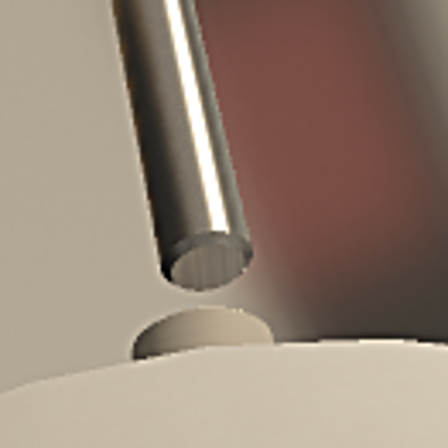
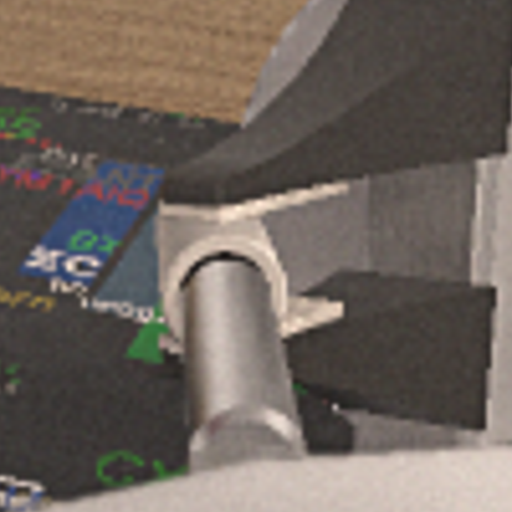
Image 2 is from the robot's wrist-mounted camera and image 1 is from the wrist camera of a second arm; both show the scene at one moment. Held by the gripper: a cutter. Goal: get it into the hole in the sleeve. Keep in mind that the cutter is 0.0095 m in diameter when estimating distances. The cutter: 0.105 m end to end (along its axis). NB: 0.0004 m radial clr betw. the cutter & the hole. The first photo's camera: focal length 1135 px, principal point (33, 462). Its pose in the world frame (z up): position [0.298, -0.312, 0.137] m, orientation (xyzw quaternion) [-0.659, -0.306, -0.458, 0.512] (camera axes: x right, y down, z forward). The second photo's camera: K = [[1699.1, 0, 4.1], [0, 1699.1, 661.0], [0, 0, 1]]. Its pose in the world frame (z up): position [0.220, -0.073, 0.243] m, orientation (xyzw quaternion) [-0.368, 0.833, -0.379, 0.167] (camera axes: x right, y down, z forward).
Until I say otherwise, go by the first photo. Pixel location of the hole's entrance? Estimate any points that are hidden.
(201, 344)

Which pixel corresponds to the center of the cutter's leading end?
(208, 268)

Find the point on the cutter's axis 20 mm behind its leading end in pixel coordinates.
(178, 126)

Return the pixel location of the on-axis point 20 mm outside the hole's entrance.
(185, 188)

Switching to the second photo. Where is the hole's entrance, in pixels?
(224, 299)

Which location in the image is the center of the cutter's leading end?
(226, 303)

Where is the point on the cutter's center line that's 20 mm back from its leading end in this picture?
(233, 362)

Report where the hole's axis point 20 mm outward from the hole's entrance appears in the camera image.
(233, 339)

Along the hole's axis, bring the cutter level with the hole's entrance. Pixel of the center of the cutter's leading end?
(222, 286)

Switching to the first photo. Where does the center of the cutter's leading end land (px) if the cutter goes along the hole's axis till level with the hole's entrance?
(216, 344)

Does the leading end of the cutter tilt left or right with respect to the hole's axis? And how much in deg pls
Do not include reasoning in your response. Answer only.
4.5 deg right

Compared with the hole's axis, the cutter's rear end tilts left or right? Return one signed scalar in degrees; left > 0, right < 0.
4.5

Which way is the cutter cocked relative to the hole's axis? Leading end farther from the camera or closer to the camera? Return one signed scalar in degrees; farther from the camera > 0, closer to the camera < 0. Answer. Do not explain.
-0.6

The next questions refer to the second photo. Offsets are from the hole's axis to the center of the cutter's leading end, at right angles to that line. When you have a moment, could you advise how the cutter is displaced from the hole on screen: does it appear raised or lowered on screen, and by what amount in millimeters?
Raised, 1.4 mm

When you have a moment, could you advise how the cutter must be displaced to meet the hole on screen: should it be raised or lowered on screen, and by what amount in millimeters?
Lowered, 1.4 mm
